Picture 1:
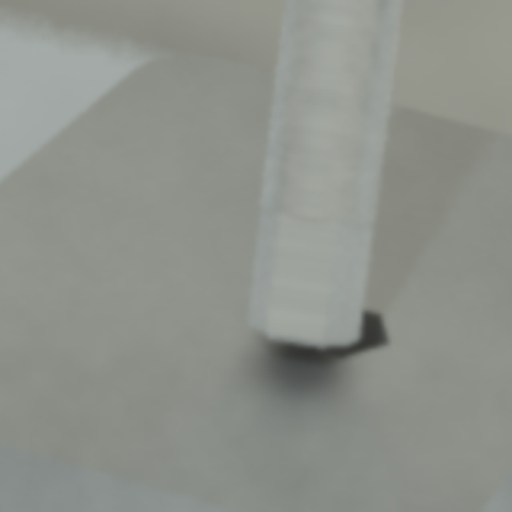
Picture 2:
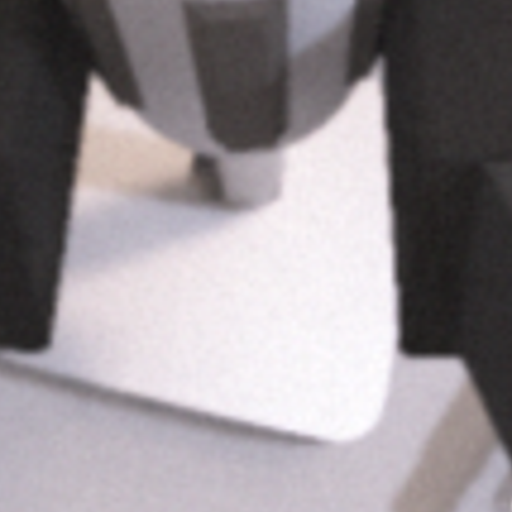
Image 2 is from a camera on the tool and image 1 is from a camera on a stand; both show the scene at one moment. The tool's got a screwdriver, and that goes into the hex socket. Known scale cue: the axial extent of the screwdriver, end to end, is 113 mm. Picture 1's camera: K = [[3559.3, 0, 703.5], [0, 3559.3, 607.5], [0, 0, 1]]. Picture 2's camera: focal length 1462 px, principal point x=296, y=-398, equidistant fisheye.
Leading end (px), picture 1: x=302, y=337
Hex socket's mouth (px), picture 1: x=333, y=328
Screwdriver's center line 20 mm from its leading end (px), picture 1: x=333, y=83
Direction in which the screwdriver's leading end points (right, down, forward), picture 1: [-0.15, 0.96, 0.22]
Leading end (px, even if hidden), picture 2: x=254, y=183
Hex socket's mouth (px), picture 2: x=219, y=171
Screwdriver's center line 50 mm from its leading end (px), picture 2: x=241, y=76
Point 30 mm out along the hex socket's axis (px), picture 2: x=292, y=111
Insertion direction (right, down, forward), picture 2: [-0.34, 0.57, 0.75]
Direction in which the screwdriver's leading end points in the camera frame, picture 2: [0.00, 0.59, 0.81]
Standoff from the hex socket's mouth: 1.3 mm
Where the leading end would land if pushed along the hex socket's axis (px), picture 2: x=251, y=185
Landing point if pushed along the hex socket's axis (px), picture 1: x=301, y=351

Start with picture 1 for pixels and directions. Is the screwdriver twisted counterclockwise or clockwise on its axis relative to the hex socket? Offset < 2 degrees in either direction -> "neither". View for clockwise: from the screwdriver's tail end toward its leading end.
Counterclockwise

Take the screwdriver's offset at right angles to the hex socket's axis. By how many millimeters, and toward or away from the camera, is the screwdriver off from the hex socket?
4.3 mm toward the camera.

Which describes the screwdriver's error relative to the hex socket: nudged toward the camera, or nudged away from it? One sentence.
It's nudged toward the camera.

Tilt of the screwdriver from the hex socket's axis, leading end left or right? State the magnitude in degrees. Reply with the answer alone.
Left, 2 degrees

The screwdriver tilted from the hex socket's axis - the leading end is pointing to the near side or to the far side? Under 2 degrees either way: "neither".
Near side

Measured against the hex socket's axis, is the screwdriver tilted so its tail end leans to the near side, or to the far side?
Far side
